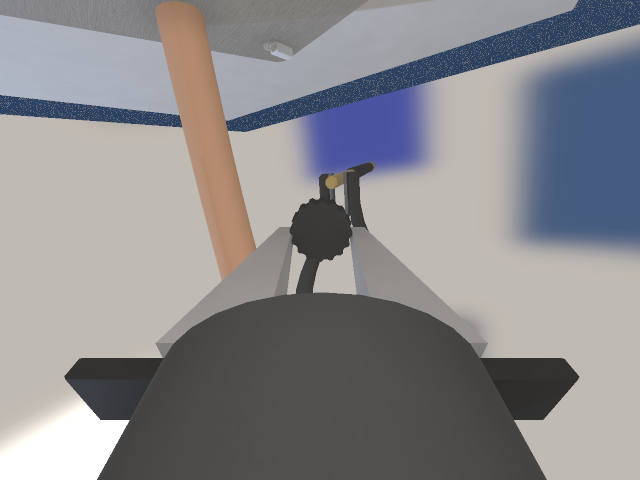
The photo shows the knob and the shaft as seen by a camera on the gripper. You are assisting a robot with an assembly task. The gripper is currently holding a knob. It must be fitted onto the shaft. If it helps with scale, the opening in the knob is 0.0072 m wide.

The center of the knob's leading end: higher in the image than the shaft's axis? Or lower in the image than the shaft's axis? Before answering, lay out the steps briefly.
Leading end at (321, 225), shaft at (331, 182)
Gap along the axis ≈ 5.1 mm
Pushed straight on, it lands at (324, 223)
Its miss has a component of 40.9 px toward the bottom of the picture
Scale that way ≈ 1.79 px/mm
Offset = 40.9 / 1.79 = 22.8 mm
So: lower
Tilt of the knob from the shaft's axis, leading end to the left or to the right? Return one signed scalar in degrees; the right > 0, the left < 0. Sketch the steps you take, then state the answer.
Leading end at (321, 225)
10 mm back along its center line: (321, 230)
If it were straight, that would be at (315, 230)
The difference has a component of 5.7 px to the right
At about 1.83 px/mm, that's 5.7 / 1.83 = 3.1 mm
Its tail end leans asin(3.1 / 10) = 18° that way, so its leading end points to the left
So: -18
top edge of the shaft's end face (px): (331, 177)
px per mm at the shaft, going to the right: 1.8
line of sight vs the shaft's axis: 18°
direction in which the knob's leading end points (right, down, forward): [0.00, -0.31, 0.95]
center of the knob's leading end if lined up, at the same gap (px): (328, 183)
